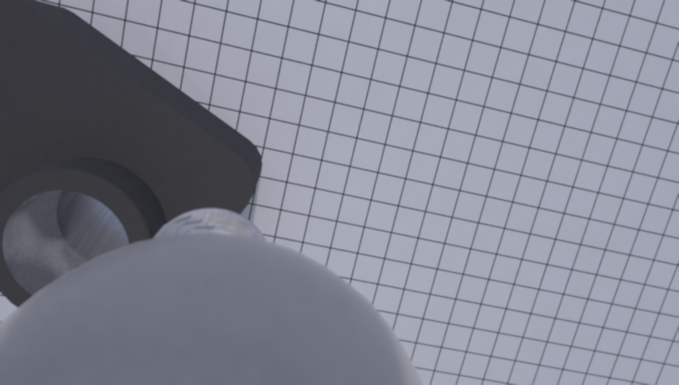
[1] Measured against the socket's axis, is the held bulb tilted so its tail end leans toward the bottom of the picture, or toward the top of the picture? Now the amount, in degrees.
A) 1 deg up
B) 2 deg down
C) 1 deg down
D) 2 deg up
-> B
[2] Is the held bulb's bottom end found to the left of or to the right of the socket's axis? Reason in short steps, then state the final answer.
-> Leading end at x=210, y=264, socket at x=66, y=250
Gap along the axis ≈ 8.7 mm
Pushed straight in, it lands at x=216, y=250
Its miss has a component of 149.5 px right
Scale that way ≈ 4.66 px/mm
Offset = 149.5 / 4.66 = 32.1 mm
Answer: Right
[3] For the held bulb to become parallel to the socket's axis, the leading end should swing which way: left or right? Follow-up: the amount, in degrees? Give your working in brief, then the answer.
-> Leading end at x=210, y=264
30 mm back along its center line: x=207, y=340
If it were straight, that would be at x=177, y=336
The difference has a component of 28.5 px right
At about 6.69 px/mm, that's 28.5 / 6.69 = 4.3 mm
Its tail end leans asin(4.3 / 30) = 8° that way, so its leading end points left
Answer: Right, 8 deg
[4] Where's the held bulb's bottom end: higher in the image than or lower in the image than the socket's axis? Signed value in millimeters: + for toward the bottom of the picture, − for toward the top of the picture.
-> 1.0
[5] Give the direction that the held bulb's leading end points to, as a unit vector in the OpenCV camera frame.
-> [-0.21, -0.26, 0.94]
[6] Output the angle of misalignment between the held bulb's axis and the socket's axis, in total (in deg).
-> 8 deg
